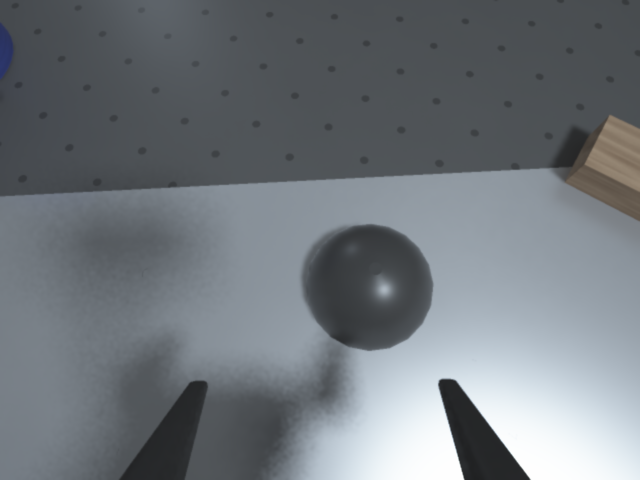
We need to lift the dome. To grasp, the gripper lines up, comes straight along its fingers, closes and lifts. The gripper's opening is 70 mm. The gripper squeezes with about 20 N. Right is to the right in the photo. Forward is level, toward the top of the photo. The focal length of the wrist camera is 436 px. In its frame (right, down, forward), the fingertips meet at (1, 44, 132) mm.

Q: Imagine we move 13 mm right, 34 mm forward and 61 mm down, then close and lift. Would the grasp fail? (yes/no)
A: yes

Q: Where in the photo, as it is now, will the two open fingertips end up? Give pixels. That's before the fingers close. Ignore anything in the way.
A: (275, 311) and (427, 309)

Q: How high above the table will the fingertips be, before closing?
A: 14 mm

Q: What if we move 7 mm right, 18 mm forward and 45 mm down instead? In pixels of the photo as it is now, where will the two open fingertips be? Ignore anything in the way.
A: (254, 342) and (424, 341)

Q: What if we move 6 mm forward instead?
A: (209, 363) and (436, 361)
